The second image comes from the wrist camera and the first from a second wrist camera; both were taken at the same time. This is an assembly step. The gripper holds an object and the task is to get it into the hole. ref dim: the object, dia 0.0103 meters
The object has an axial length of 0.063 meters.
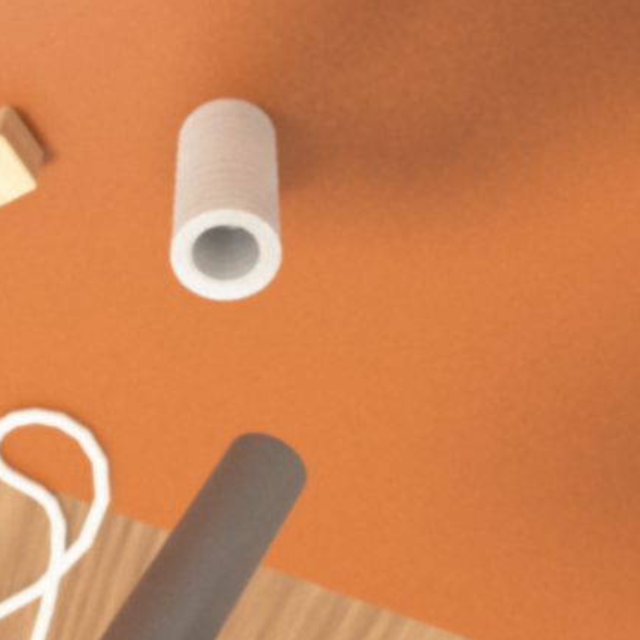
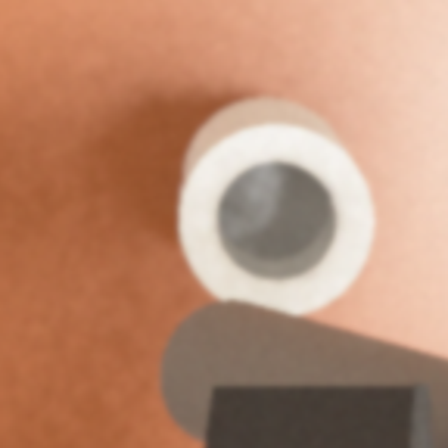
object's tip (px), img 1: x=266, y=466
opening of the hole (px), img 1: x=225, y=255
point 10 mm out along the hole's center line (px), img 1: x=225, y=293
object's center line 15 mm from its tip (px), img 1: x=216, y=546
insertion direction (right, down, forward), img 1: [0.14, -0.65, 0.75]
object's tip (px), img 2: x=229, y=373
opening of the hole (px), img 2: x=276, y=222
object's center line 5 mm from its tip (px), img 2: x=259, y=383
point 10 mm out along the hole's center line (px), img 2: x=280, y=235
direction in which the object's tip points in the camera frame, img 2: [-0.52, -0.16, 0.84]
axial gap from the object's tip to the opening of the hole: 51 mm
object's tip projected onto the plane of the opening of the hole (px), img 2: x=223, y=273
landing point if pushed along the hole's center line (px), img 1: x=260, y=234
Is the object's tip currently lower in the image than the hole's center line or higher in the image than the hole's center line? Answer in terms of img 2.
lower
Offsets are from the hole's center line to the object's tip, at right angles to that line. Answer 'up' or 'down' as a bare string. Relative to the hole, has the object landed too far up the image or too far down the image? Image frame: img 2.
down
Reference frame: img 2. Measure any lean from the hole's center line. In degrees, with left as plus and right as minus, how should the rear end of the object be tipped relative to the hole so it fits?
+23°
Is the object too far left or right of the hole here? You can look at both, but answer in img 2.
left
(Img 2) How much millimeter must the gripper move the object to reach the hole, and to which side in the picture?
5 mm to the right
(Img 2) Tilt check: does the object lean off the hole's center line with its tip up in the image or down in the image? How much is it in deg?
1 deg down
